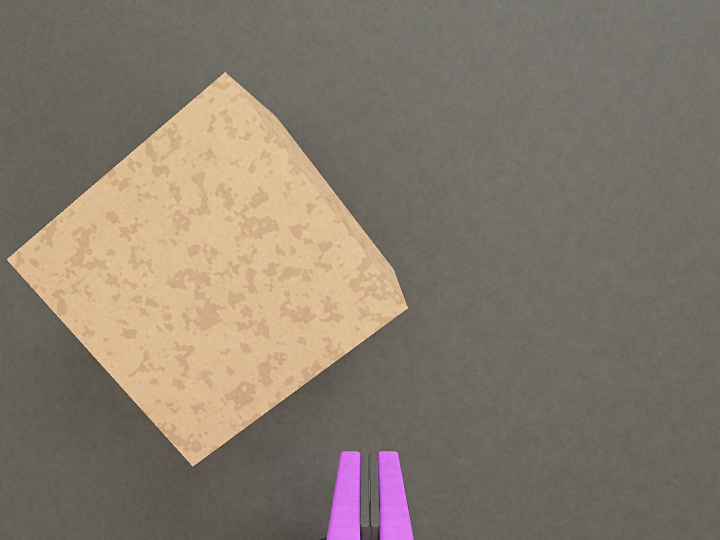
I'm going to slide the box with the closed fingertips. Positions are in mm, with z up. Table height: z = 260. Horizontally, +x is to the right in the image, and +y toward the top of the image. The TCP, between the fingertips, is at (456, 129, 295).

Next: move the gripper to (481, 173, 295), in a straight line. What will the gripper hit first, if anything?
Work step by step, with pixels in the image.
Path of the gripper's tip: (369, 475) to (468, 319)
Height above the table: 35 mm to 35 mm
Nothing is in the way.
Answer: Nothing

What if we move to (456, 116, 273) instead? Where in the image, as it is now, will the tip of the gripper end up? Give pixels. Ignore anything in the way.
(368, 468)
